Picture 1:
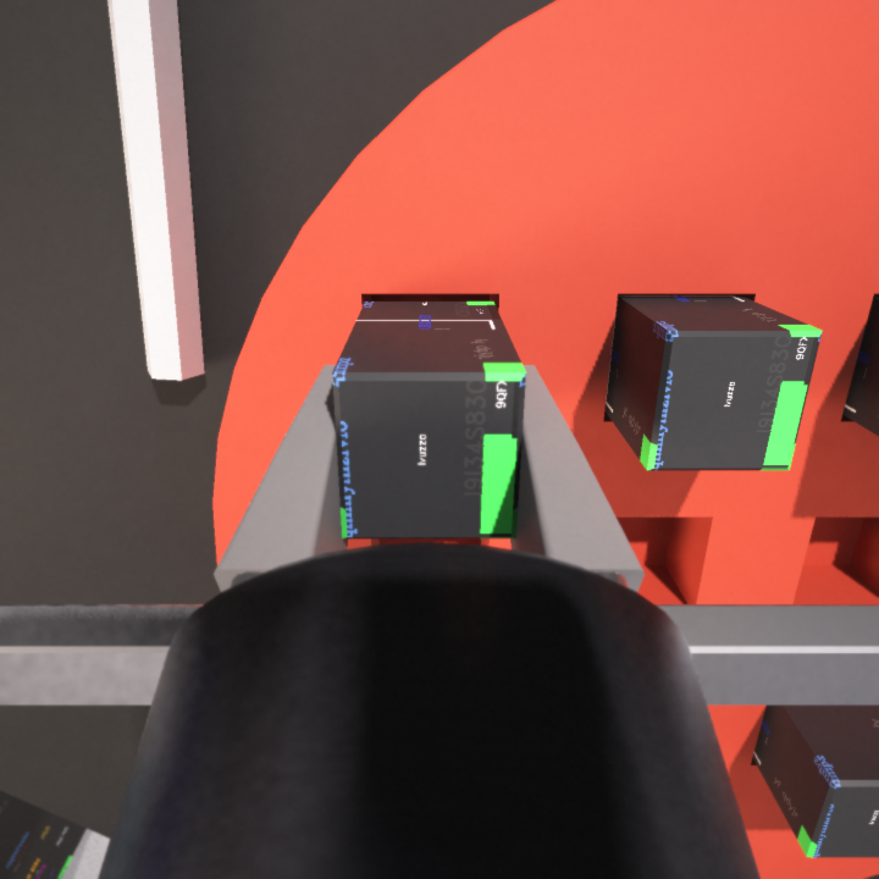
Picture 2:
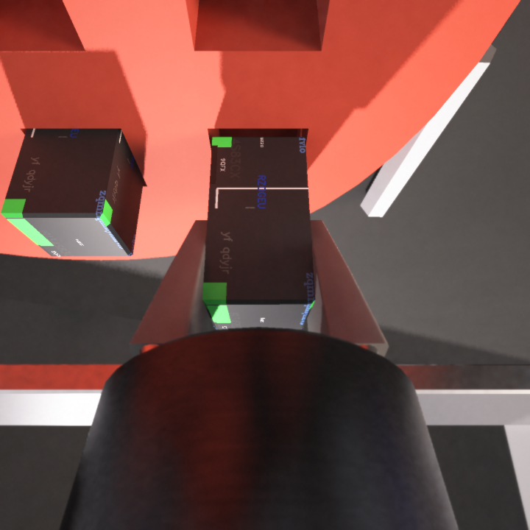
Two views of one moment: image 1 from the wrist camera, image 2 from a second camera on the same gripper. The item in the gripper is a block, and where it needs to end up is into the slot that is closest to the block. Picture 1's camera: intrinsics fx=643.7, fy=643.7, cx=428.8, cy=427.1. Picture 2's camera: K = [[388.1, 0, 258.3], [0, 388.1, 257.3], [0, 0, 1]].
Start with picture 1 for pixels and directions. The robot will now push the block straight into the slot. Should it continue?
Yes. It's lined up and straight, so guide it straight in.
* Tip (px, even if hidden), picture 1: (429, 362)
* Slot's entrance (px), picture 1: (430, 360)
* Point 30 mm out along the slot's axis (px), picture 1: (430, 410)
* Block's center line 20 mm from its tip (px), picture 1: (429, 393)
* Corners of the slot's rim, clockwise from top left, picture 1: (361, 293), (499, 293), (494, 422), (366, 422)
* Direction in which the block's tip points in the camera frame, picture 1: [0.00, -0.38, 0.92]
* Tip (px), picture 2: (258, 163)
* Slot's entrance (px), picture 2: (258, 160)
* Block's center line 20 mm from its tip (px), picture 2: (258, 219)
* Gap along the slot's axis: 1 mm
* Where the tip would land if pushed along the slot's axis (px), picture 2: (258, 160)
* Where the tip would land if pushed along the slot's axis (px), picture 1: (429, 360)
